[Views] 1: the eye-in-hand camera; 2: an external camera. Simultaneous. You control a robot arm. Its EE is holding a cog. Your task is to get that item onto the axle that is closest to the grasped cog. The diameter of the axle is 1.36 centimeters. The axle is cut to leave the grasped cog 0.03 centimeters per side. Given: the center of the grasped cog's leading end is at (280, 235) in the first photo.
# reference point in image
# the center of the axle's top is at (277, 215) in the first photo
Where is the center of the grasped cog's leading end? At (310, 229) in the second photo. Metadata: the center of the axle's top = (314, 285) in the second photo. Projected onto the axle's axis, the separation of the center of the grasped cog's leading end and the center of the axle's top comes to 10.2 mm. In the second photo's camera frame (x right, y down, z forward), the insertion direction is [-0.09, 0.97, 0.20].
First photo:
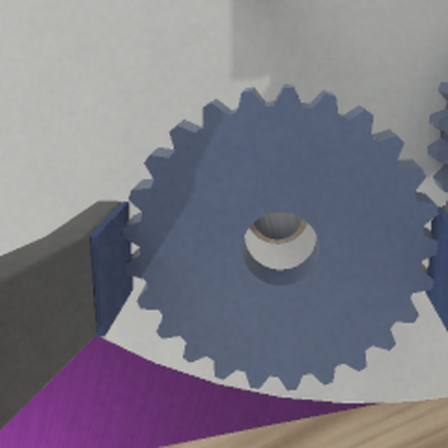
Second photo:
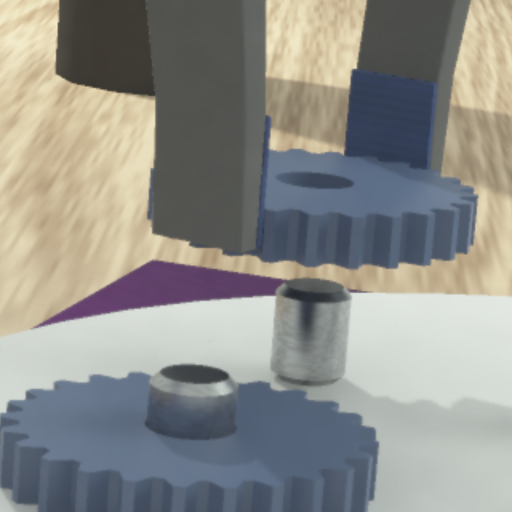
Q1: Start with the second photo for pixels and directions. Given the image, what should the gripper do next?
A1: Shift the cog 1.5 mm right. Then push it straight on.
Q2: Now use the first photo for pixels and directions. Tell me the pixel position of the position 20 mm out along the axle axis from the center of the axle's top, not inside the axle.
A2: (276, 244)
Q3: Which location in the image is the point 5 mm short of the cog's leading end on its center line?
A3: (280, 243)
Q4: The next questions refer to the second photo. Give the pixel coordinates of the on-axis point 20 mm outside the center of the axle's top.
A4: (324, 176)
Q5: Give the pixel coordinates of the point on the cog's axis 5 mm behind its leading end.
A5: (313, 201)
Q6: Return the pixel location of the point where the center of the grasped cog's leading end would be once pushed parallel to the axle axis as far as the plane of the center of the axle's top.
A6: (306, 284)
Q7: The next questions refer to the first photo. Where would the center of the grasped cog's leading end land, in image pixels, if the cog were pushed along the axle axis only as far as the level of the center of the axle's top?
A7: (280, 221)
